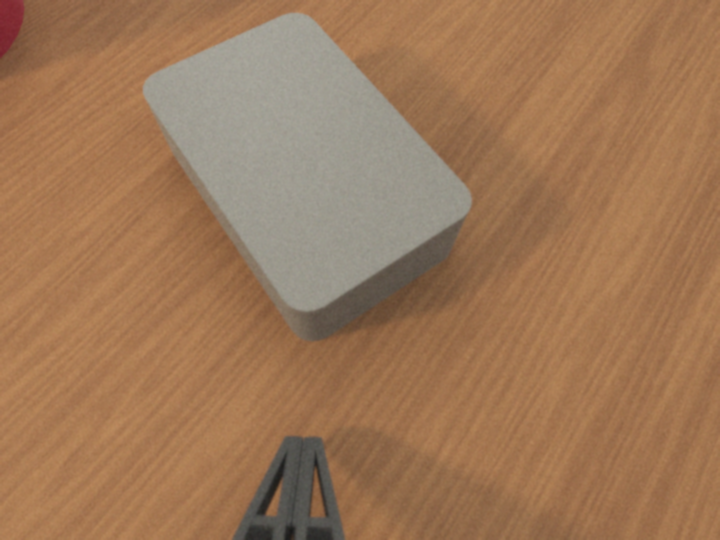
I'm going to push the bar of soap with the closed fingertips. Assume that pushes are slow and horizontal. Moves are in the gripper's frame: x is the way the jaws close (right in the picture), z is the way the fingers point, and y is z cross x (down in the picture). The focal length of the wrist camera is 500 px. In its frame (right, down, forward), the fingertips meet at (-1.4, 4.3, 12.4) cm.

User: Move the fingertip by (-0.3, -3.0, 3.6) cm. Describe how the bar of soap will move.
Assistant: It slides along with almost no turn.
